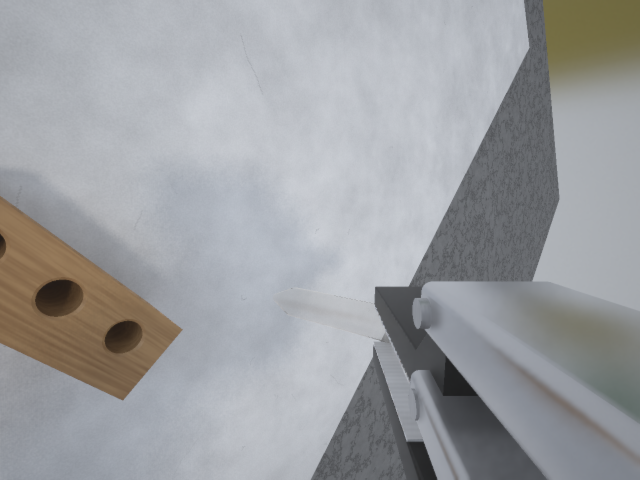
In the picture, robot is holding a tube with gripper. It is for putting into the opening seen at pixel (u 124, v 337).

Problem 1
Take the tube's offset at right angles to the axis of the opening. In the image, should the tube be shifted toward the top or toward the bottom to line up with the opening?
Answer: Toward the bottom

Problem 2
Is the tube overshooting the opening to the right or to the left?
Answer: right

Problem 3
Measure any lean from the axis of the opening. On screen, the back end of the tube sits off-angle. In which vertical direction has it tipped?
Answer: Up

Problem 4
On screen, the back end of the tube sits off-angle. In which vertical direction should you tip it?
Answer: Down

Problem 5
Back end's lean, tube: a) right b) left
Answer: a

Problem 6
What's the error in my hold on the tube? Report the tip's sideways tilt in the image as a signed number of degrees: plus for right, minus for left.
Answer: -8°

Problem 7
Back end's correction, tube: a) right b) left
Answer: b
